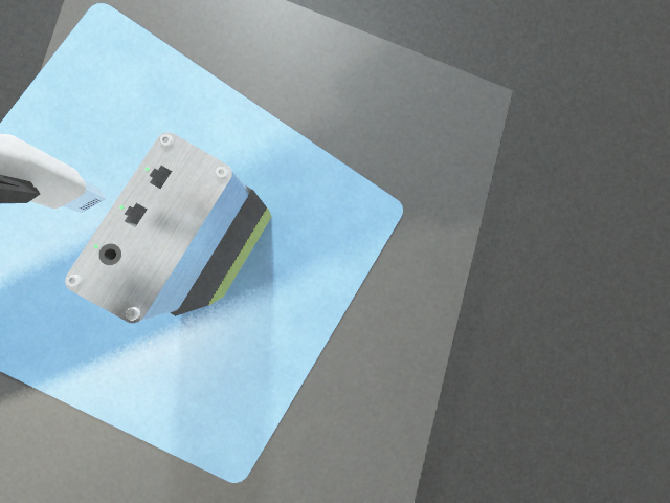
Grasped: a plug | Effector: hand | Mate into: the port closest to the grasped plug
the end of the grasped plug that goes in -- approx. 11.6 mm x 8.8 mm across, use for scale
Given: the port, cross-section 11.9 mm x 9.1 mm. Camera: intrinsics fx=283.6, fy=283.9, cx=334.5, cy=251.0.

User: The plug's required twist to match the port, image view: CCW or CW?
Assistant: CCW
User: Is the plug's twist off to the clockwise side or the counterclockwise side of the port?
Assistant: clockwise
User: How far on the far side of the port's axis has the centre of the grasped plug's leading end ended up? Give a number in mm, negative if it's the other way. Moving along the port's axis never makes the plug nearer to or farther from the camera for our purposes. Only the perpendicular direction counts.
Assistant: +2.8
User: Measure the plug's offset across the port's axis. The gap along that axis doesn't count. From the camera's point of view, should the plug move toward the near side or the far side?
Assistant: Toward the near side.
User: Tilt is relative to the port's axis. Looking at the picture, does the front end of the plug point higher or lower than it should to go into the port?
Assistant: lower
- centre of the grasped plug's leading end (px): [90, 200]
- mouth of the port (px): [135, 215]
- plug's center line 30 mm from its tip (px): [26, 172]
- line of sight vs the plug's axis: 37 deg
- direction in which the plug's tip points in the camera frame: [-0.12, 0.13, 0.98]
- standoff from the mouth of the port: 28.2 mm
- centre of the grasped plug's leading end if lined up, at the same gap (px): [95, 203]
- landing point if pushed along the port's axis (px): [131, 212]
